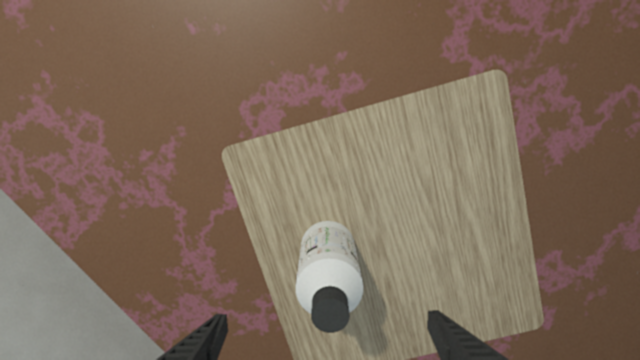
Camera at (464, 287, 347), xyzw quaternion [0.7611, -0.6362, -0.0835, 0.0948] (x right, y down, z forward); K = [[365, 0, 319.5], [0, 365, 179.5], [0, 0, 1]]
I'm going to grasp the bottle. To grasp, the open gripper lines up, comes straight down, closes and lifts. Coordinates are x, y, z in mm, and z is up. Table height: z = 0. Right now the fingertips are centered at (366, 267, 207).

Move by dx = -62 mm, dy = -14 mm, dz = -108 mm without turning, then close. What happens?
It's held firmly, and lifts cleanly.

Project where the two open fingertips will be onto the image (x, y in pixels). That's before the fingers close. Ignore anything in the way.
(272, 306) and (386, 304)

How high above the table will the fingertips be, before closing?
99 mm
